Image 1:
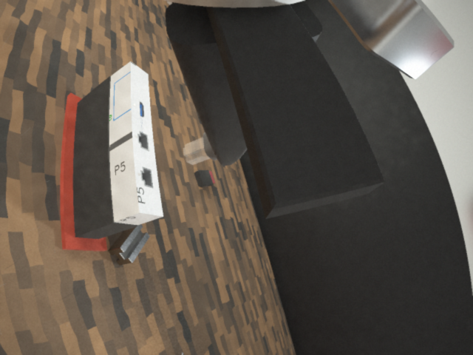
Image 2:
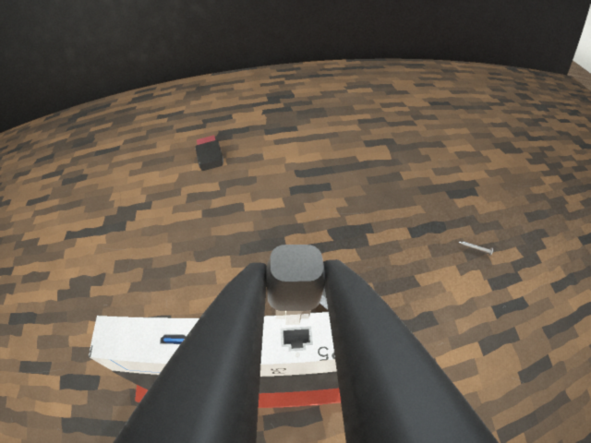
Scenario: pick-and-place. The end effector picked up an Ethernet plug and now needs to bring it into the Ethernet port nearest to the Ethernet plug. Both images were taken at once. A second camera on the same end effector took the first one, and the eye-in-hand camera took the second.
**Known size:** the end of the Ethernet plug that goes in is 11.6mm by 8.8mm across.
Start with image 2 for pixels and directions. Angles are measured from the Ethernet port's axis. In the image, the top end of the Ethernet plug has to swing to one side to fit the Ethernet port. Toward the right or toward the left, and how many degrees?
Toward the left, 3.5°

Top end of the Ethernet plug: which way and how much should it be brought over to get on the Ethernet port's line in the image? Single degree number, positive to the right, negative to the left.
-3.5°

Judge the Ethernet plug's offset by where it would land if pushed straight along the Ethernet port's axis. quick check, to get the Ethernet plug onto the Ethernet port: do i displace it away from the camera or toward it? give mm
away from the camera, 2.9 mm

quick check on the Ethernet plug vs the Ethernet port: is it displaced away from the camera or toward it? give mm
toward the camera, 2.9 mm
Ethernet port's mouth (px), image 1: (147, 177)
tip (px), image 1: (188, 154)
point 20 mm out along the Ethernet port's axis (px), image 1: (170, 167)
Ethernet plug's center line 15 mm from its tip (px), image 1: (209, 146)
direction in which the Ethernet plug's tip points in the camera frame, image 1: [-0.88, 0.29, 0.37]
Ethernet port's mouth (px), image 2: (296, 336)
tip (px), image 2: (292, 310)
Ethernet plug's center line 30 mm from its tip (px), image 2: (296, 267)
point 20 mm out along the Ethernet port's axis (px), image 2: (295, 320)
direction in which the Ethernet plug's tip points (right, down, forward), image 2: [-0.03, 0.63, 0.78]
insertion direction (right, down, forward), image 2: [0.04, 0.64, 0.77]
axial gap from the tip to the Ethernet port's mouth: 36.4 mm
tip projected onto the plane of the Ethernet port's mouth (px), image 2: (294, 342)
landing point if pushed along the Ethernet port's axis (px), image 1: (144, 175)

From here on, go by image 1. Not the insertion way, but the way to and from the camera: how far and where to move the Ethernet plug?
2.0 mm farther from the camera

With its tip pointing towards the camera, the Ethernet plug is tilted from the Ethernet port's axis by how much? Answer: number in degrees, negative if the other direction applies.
-2.7
